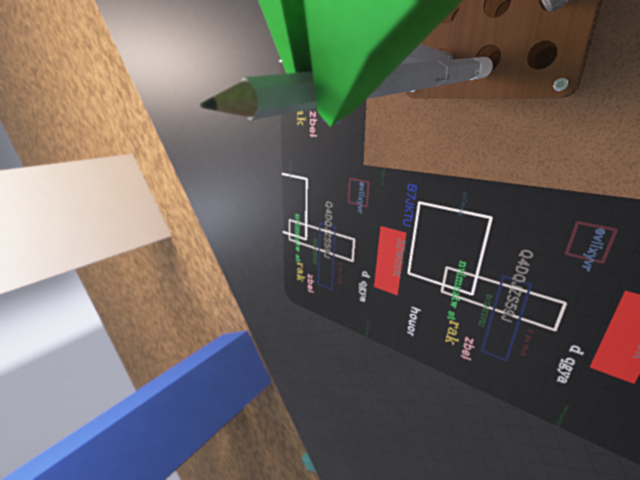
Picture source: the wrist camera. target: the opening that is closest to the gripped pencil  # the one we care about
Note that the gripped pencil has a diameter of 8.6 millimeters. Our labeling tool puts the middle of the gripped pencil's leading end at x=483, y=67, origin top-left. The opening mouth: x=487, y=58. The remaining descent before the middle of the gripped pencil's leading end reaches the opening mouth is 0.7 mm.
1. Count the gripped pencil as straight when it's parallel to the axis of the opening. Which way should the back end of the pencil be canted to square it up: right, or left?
It should be canted right.
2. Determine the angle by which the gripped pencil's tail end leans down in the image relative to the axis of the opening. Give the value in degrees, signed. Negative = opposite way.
5.4
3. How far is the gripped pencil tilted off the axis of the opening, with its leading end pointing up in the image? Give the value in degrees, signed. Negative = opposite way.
5.4
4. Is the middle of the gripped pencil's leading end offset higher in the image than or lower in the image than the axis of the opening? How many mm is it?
Lower, 3.7 mm
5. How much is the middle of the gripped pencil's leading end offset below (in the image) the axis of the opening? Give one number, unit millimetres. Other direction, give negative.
3.7
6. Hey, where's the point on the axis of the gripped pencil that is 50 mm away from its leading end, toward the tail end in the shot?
x=431, y=74
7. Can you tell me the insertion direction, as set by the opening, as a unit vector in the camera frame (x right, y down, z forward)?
[0.59, -0.32, 0.74]
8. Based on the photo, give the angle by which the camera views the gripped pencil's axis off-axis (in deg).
20.1°
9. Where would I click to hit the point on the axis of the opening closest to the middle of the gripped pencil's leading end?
x=487, y=58
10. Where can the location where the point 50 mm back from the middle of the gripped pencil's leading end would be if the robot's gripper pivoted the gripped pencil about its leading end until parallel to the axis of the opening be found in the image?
x=450, y=58
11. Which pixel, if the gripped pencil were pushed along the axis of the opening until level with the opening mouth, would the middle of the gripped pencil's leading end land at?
x=483, y=67
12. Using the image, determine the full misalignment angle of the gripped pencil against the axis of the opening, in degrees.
9.1°
